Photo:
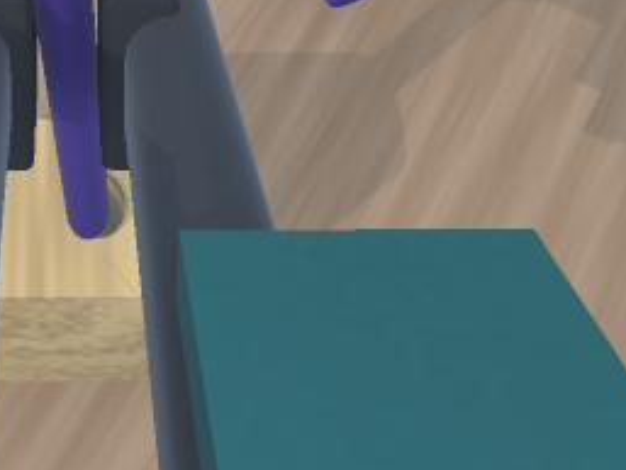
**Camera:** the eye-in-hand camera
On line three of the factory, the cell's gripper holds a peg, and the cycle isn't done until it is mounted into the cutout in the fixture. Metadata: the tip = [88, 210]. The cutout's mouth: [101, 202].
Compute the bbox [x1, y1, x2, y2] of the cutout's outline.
[76, 170, 125, 235]

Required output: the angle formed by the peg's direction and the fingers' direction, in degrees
57°

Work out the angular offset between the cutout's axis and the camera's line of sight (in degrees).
24°

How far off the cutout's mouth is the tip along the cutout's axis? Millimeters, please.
2 mm

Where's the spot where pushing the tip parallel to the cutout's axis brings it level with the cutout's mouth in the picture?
[87, 217]

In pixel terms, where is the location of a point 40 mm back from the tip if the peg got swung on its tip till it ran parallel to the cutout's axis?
[93, 30]

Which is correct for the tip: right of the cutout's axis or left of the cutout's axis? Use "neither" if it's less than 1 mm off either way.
left

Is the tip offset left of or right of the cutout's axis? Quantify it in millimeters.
left, 2 mm

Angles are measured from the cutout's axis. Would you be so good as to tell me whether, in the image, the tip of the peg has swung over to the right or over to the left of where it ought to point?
It has swung 3° over to the right.

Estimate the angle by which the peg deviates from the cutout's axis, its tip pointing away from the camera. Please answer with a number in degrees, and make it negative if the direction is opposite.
0

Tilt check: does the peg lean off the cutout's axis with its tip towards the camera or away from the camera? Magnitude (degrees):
0°

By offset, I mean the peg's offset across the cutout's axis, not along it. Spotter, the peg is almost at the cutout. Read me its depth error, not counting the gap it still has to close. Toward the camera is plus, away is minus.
+2 mm

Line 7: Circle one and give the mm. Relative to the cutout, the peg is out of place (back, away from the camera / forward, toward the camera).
Forward, toward the camera, 2 mm
